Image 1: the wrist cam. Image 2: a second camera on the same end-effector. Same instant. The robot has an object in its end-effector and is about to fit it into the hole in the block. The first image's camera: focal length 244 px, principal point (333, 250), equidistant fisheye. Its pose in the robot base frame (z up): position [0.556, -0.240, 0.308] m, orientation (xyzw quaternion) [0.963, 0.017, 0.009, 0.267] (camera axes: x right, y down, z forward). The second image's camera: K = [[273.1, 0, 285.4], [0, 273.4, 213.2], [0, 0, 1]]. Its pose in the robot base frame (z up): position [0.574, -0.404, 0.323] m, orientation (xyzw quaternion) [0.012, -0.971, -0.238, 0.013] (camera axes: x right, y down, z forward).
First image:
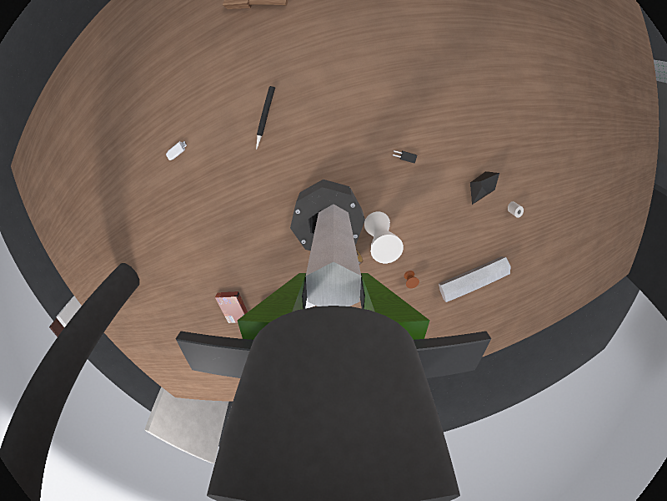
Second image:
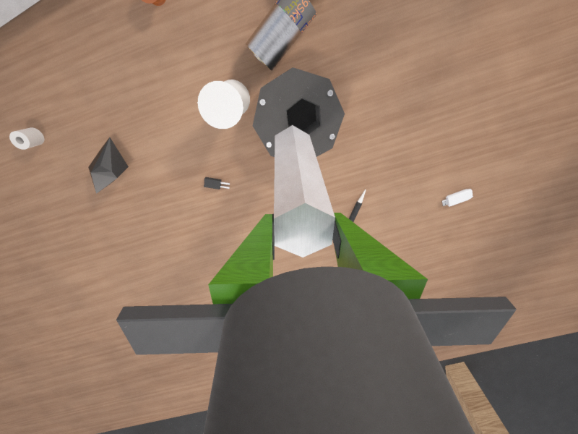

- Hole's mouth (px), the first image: (322, 224)
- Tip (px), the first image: (333, 220)
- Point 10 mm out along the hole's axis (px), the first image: (322, 228)
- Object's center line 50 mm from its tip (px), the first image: (333, 237)
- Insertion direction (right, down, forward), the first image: [-0.01, -0.52, 0.86]
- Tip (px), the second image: (292, 144)
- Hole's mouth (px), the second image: (303, 118)
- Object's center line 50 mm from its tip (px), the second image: (295, 167)
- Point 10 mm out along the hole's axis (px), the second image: (304, 120)
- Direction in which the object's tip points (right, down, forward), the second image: [-0.03, -0.56, 0.83]
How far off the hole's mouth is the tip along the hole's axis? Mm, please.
Hard to tell at this size: roughly 22 to 52 mm. A closer look would help.
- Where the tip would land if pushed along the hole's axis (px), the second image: (291, 137)
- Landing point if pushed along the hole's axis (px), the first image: (333, 210)
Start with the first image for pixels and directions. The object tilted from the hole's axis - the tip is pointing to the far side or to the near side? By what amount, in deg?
Far side, 6.4°
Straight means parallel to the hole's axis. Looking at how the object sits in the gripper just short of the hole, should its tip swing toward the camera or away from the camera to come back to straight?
Its tip should swing 6.4° toward the camera.
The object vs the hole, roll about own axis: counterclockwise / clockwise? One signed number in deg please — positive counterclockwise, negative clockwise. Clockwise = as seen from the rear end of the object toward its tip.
-6.6
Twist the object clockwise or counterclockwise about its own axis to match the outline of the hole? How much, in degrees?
Counterclockwise, 6.6°
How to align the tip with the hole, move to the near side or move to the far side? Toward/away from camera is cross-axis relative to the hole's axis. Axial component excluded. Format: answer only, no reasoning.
Far side
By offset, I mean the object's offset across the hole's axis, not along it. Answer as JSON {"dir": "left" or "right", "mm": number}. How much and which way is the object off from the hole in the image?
{"dir": "right", "mm": 12}
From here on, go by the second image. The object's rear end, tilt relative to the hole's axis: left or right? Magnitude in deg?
Right, 0.6°
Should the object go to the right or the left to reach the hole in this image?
The right
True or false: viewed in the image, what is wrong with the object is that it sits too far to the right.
False
